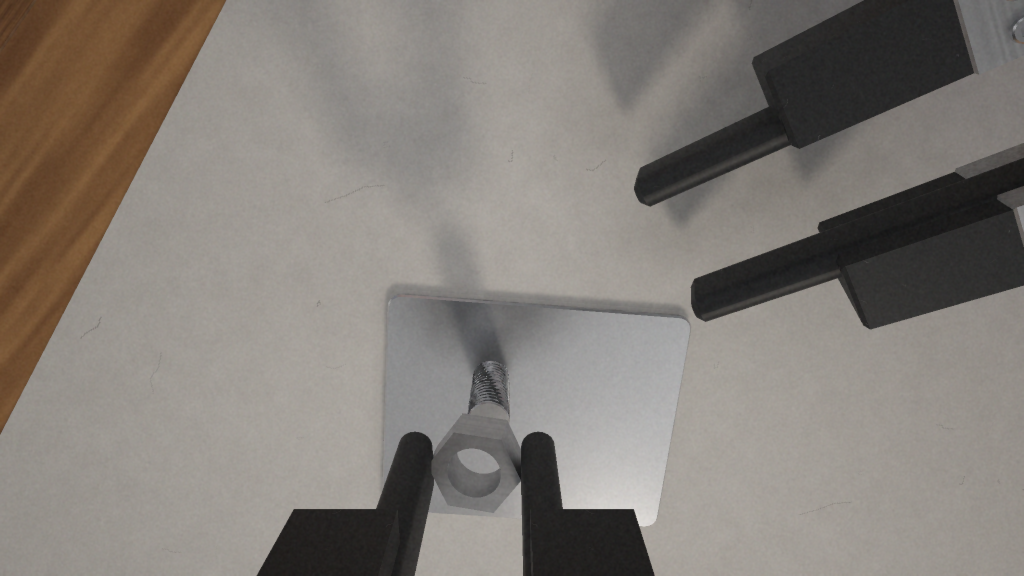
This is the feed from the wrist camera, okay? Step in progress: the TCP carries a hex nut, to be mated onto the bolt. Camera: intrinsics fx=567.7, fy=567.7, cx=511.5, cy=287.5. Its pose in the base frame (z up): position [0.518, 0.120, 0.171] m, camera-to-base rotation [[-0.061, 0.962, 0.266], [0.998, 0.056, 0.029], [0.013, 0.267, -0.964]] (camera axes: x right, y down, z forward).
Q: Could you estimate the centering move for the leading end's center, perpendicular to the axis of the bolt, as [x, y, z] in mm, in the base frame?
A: [-0.9, 1.3, 0.0]
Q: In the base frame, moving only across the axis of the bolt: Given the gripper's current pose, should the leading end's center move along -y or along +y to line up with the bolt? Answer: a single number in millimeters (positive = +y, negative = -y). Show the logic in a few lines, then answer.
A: Move right ≈ 1.3 mm, along [0.01, 1.00, 0.00]
Move to the far side ≈ -0.9 mm, along [1.00, -0.01, 0.00]
y: 1.3 × 1.0 + -0.9 × -0.01 = 1.3 mm
=> 1.3
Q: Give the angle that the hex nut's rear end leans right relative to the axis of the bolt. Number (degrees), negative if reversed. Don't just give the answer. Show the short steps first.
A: Leading end at [481, 450]
10 mm back along its center line: [474, 472]
If it were straight, that would be at [479, 474]
The difference has a component of 6.0 px left
At about 4.3 px/mm, that's 6.0 / 4.3 = 1.4 mm
Its rear end leans asin(1.4 / 10) = 8° that way, so its leading end points right
=> -8
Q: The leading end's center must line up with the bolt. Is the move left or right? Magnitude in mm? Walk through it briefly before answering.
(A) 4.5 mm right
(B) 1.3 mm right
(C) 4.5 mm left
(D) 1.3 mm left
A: Leading end at [481, 450], bolt at [488, 421]
Gap along the axis ≈ 13.2 mm
Pushed straight on, it lands at [483, 424]
Its miss has a component of 4.8 px left
Scale that way ≈ 3.68 px/mm
Offset = 4.8 / 3.68 = 1.3 mm
=> B
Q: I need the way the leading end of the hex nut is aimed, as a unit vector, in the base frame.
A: [0.02, 0.14, -0.99]
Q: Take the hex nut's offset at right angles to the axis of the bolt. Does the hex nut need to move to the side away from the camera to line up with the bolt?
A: No
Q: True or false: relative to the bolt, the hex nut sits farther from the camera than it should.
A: True
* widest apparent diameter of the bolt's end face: 42 px
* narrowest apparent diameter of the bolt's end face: 38 px
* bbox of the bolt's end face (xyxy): [467, 402, 509, 440]
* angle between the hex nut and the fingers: 8°
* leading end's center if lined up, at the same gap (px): [487, 447]
